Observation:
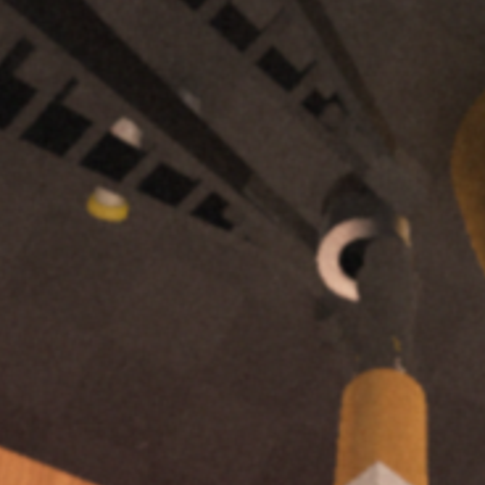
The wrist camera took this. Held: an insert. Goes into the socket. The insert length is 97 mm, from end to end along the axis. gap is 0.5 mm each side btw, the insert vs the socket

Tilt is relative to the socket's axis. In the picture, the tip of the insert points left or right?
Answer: right

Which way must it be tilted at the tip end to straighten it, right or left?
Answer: left

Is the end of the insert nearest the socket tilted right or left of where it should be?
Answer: right

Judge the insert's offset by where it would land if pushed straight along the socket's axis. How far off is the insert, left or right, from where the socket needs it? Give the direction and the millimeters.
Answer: 5 mm right

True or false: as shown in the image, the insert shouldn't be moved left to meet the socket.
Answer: False
